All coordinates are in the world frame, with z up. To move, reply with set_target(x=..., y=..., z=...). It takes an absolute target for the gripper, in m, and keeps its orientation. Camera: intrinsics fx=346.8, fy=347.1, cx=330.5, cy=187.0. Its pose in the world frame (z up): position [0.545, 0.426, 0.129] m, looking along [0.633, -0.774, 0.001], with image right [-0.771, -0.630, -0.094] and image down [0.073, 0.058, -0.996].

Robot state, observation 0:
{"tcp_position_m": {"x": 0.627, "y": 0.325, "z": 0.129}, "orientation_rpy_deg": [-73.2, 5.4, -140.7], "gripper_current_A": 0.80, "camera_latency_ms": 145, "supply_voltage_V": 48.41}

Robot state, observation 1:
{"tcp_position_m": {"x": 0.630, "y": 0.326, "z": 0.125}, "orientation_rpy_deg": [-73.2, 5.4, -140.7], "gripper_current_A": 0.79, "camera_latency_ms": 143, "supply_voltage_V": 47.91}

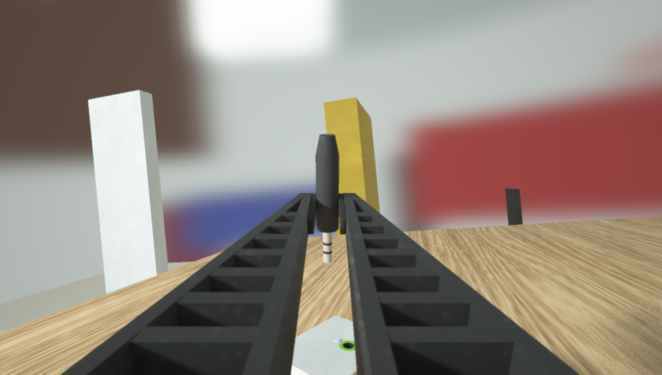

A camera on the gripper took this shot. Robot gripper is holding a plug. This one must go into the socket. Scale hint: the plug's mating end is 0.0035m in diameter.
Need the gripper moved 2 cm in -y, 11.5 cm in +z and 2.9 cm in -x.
set_target(x=0.601, y=0.306, z=0.240)
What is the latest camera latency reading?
143 ms
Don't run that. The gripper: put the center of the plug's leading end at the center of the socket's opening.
set_target(x=0.616, y=0.336, z=0.100)
